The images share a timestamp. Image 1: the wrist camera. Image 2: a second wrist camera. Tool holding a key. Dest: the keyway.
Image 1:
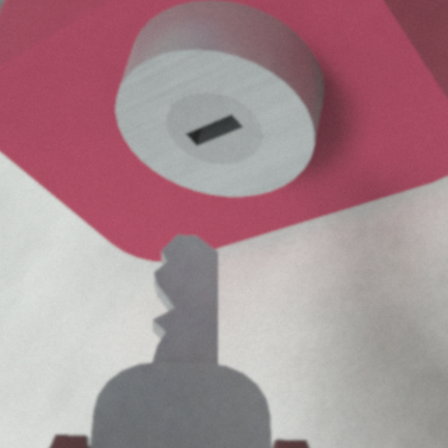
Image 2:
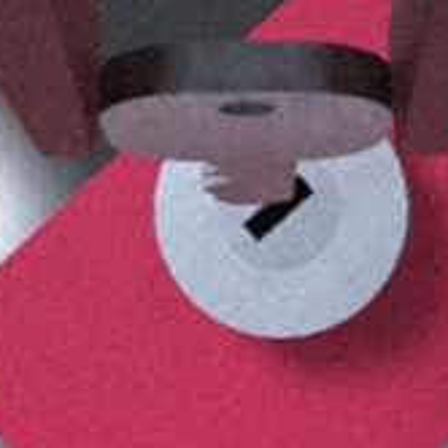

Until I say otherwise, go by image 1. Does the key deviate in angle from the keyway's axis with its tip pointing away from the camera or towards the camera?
away
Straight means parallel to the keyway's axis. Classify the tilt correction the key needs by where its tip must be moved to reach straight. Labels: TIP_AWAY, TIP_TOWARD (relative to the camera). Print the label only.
TIP_TOWARD
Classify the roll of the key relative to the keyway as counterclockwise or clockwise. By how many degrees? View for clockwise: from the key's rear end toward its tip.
40° clockwise
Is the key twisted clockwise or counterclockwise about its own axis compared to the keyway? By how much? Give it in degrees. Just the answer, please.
40° clockwise
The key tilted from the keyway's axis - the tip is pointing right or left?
left
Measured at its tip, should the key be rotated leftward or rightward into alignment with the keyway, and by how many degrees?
Rightward, 9°
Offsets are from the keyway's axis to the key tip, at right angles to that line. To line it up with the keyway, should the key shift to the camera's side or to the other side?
the other side
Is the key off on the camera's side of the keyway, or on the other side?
the camera's side
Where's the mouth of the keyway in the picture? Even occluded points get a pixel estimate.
(214, 130)
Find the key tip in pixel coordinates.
(186, 241)
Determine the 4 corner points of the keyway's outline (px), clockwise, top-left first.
(185, 133), (231, 113), (243, 126), (197, 145)
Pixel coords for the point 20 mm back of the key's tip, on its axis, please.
(183, 357)
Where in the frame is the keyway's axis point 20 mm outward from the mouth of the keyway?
(185, 238)
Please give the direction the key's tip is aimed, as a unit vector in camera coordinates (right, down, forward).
[0.00, -0.82, 0.58]
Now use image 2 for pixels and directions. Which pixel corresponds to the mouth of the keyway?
(278, 208)
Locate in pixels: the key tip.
(246, 192)
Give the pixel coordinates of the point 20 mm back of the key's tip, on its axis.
(246, 146)
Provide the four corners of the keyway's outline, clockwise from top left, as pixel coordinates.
(242, 224), (298, 173), (315, 191), (258, 242)
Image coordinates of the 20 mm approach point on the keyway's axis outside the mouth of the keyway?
(246, 203)
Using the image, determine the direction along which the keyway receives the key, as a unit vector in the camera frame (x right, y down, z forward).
[0.18, 0.08, 0.98]
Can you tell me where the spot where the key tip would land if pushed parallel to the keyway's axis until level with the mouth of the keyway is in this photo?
(281, 199)
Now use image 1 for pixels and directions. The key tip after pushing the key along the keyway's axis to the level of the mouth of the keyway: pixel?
(216, 125)
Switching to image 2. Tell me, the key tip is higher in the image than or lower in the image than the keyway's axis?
higher
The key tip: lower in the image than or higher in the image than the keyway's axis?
higher
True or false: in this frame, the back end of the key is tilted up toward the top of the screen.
True
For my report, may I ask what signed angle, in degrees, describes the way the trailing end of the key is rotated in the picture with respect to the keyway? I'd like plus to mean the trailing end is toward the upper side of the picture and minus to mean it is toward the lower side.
+9°
